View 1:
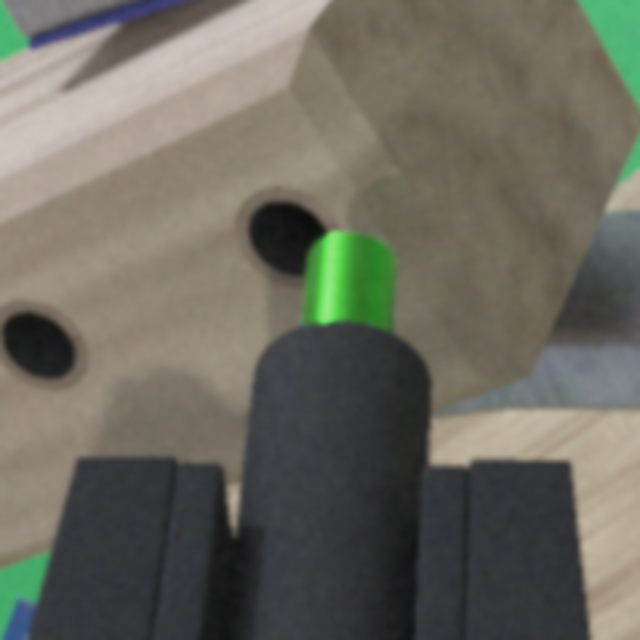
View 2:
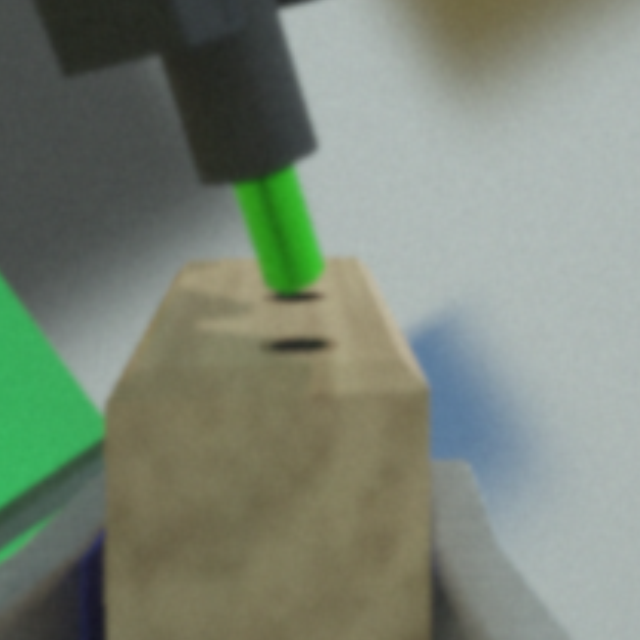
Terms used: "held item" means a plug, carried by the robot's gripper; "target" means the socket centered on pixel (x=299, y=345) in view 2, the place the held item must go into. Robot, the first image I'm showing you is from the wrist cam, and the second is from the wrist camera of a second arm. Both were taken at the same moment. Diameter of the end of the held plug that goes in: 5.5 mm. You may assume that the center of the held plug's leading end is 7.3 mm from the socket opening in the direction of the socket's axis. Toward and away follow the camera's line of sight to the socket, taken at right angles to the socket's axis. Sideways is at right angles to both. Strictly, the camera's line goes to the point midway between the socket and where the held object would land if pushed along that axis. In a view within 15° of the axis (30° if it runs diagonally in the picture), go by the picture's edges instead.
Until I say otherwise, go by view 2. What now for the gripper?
Tilt the plug's tail end 16° to the right and 7° away from the viewer, pivoting on its tip. Move the plug 0.0080 m away from the viewer. Then slide it straight in.
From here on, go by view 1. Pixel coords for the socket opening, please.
[289, 238]
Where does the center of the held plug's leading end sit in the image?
[353, 257]
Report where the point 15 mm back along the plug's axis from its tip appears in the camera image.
[339, 435]
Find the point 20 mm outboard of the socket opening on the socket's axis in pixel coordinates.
[175, 409]
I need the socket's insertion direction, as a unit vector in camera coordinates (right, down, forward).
[0.26, -0.59, 0.76]
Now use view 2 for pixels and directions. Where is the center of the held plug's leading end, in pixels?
[298, 284]
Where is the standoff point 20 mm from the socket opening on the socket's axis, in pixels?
[298, 133]
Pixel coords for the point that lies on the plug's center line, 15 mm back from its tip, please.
[246, 119]
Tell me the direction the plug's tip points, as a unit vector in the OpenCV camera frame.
[0.26, 0.95, 0.19]
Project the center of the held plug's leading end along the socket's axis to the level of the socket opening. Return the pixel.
[298, 368]
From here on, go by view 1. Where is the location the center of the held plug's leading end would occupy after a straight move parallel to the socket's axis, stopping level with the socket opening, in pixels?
[388, 199]
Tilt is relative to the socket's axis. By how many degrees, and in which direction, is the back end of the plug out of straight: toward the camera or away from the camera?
2°, away from the camera
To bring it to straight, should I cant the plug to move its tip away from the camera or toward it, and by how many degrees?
Tip away from the camera, 2°
